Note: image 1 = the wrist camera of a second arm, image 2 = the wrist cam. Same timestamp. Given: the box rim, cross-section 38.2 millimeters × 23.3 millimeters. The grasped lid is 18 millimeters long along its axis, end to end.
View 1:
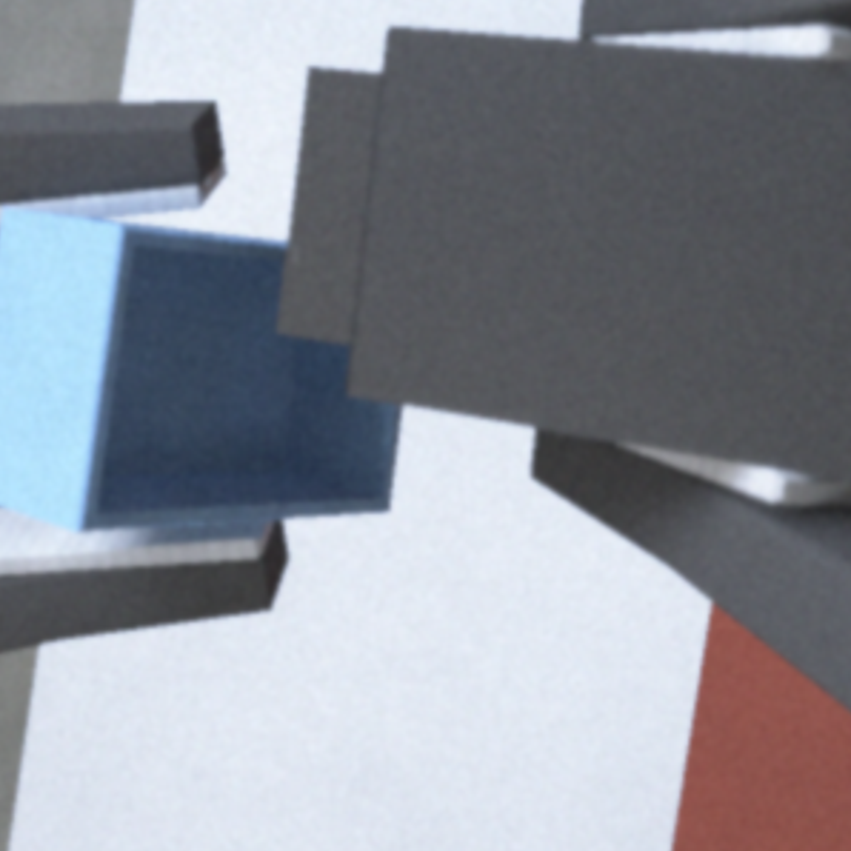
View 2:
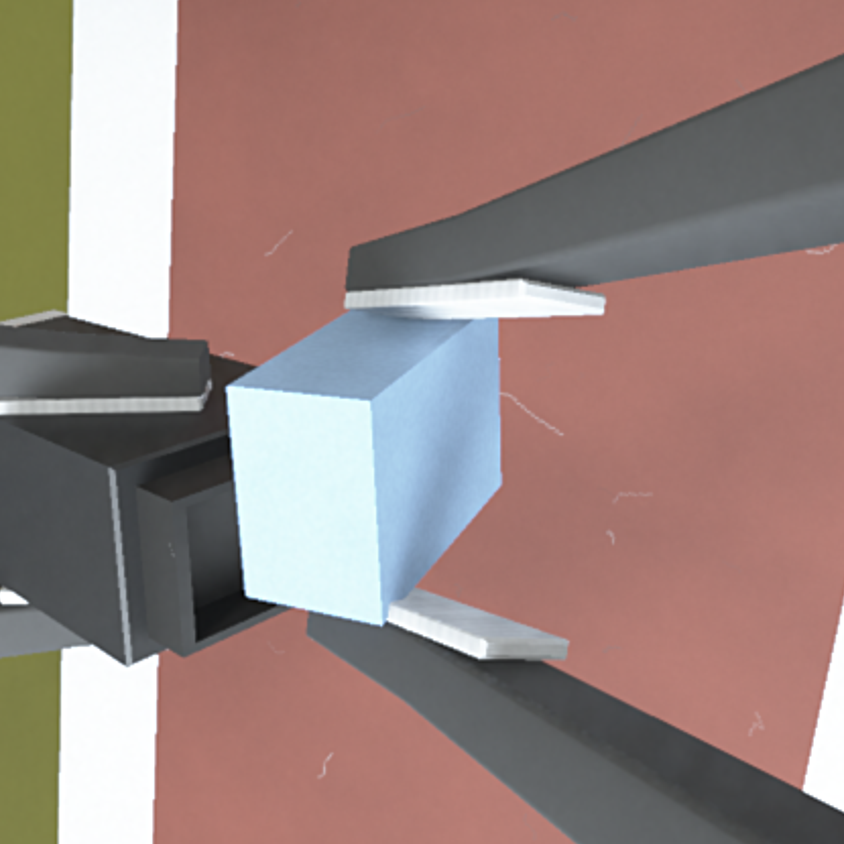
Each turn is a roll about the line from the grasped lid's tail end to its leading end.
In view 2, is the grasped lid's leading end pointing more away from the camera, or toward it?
away

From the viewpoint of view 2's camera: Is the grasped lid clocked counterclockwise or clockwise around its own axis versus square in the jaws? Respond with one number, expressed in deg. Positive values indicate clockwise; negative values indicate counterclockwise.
-22

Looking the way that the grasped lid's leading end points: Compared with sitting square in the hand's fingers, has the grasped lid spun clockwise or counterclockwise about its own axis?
counterclockwise
